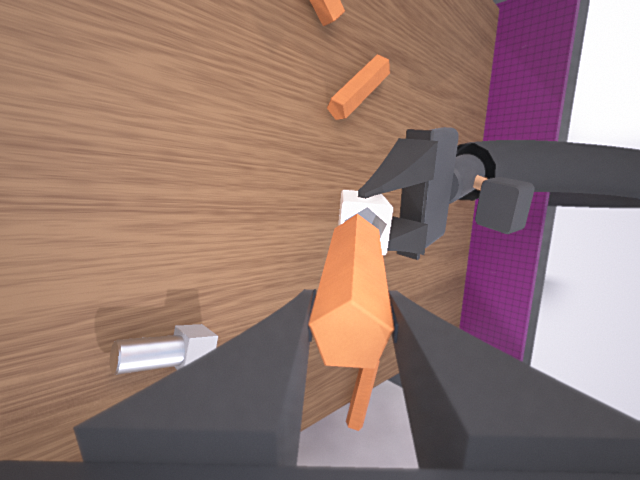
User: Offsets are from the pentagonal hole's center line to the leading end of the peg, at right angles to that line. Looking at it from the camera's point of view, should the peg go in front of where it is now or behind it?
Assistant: behind
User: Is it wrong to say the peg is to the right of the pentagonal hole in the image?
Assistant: Yes
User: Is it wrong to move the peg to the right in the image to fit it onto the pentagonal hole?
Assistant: No
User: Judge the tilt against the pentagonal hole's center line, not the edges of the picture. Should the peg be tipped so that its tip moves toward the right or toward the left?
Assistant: Its tip should move toward the left.
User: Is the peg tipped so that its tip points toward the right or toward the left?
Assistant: Its tip points toward the right.
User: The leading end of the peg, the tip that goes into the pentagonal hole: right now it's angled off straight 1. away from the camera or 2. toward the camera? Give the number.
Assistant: 2
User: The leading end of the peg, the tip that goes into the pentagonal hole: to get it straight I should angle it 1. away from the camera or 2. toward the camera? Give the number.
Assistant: 1
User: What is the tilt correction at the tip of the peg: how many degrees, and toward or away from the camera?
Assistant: 2° away from the camera
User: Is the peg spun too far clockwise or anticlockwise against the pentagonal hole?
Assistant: anticlockwise
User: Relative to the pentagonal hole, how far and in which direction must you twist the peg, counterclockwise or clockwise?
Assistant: Twist it 4° clockwise.
